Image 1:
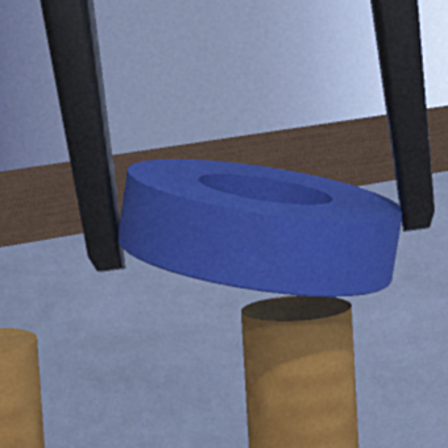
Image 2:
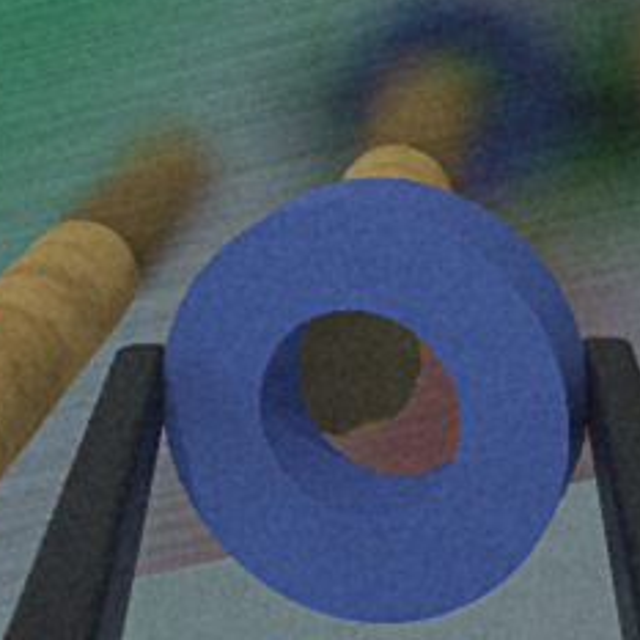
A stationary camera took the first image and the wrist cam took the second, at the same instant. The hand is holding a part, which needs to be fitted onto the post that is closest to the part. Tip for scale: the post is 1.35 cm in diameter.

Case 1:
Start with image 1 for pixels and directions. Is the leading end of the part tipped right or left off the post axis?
Left

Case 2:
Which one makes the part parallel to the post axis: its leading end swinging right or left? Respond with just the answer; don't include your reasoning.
Right

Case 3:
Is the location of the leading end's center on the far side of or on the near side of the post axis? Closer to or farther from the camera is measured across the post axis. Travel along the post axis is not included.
Near side

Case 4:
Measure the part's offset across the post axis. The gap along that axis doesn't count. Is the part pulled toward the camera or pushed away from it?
pulled

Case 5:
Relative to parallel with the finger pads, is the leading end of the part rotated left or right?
Left
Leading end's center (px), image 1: (254, 260)
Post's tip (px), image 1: (296, 307)
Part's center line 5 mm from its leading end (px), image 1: (260, 220)
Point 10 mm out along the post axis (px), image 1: (291, 226)
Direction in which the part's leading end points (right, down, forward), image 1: [-0.15, 0.98, 0.13]
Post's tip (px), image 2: (342, 359)
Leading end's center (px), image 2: (390, 376)
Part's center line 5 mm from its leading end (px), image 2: (372, 396)
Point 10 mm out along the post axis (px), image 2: (328, 399)
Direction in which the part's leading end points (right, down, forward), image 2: [0.28, -0.05, 0.96]
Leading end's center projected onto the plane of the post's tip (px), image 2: (397, 351)
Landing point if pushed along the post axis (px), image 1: (257, 311)
